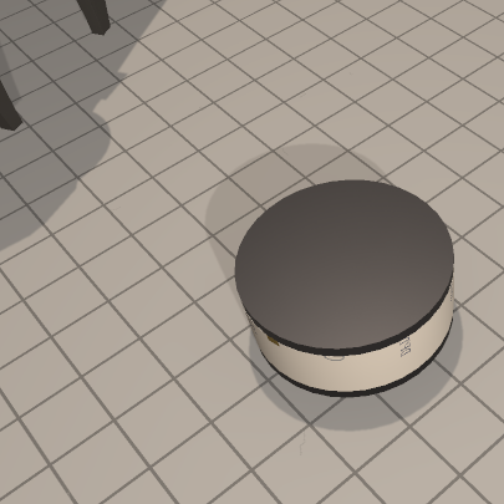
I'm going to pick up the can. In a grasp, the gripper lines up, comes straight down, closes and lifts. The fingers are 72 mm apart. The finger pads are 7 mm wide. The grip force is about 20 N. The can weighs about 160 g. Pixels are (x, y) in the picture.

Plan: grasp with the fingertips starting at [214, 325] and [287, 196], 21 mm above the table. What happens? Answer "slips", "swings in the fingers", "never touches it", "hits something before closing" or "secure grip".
slips
